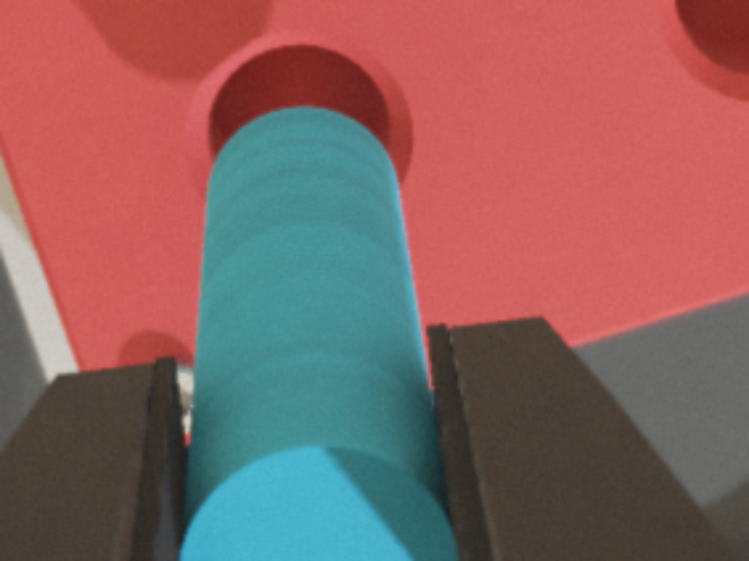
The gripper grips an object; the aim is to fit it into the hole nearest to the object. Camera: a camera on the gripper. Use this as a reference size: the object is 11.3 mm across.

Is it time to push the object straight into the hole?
No. Move the object 0.9 mm closer to the camera. Then push it straight in.
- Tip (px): (302, 198)
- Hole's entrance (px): (299, 140)
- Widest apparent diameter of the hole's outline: 186 px
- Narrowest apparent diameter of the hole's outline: 176 px
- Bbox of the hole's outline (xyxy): [206, 51, 391, 228]
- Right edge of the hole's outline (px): (392, 135)
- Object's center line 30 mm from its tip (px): (315, 479)
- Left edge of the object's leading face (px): (206, 203)
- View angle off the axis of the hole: 21°
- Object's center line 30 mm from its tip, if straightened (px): (314, 466)
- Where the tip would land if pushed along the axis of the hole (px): (300, 154)
